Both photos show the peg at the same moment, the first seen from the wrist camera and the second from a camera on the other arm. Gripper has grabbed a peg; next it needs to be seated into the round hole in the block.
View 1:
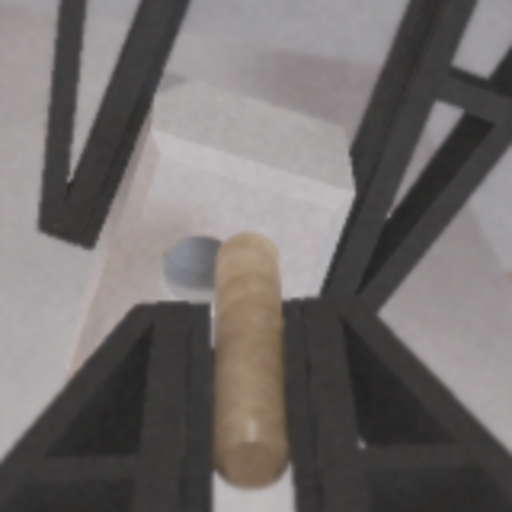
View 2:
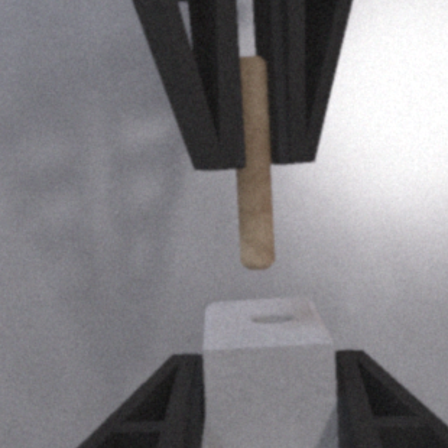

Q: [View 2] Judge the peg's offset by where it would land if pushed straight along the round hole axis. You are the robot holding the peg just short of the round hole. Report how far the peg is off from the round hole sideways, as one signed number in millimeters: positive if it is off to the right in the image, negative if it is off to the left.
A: -1.6 mm
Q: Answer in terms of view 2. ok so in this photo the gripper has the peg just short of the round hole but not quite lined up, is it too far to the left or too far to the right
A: too far to the left
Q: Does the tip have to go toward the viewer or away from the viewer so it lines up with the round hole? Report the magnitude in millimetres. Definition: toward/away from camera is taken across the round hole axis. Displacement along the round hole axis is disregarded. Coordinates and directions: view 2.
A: Away, 6.6 mm
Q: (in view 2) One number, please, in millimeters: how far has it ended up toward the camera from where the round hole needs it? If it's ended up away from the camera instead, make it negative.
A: +6.6 mm
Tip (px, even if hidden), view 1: [248, 256]
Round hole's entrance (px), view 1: [200, 273]
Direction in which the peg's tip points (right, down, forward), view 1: [0.02, -0.21, 0.98]
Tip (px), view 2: [258, 268]
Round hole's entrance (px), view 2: [271, 317]
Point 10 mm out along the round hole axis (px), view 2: [268, 249]
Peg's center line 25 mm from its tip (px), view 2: [249, 86]
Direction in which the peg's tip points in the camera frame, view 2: [0.05, 1.00, 0.07]
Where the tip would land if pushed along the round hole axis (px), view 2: [261, 329]
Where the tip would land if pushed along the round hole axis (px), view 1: [247, 210]
